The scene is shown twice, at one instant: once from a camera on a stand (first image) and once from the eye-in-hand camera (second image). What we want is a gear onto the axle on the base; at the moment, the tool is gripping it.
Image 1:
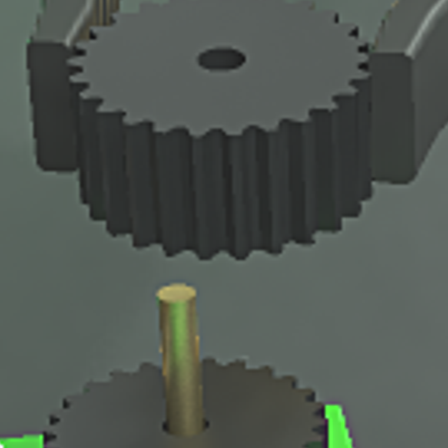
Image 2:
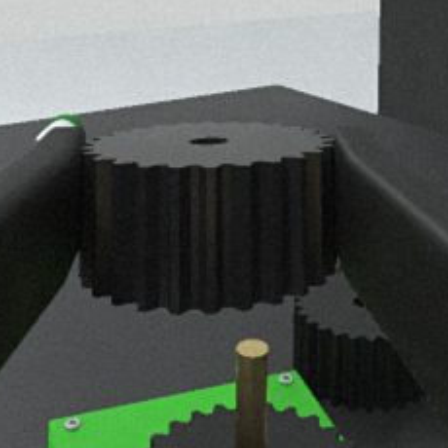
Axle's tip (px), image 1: [176, 293]
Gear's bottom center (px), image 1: [228, 180]
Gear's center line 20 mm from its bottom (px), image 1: [222, 79]
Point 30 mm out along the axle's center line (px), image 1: [165, 135]
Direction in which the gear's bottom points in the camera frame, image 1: [-0.02, 0.82, 0.57]
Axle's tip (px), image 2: [252, 348]
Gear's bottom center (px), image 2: [209, 264]
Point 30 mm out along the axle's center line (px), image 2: [255, 201]
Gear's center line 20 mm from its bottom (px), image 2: [208, 160]
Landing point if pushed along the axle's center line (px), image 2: [207, 363]
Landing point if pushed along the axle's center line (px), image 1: [234, 282]

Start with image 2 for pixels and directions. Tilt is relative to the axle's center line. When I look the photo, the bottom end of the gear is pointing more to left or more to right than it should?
right

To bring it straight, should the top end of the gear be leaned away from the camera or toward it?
Lean it 6.3 degrees toward the camera.

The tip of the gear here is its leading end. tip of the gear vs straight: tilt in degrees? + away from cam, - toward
-6.3°

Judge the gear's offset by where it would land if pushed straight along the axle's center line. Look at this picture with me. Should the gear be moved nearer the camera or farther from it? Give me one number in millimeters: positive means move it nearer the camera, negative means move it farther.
-5.4 mm
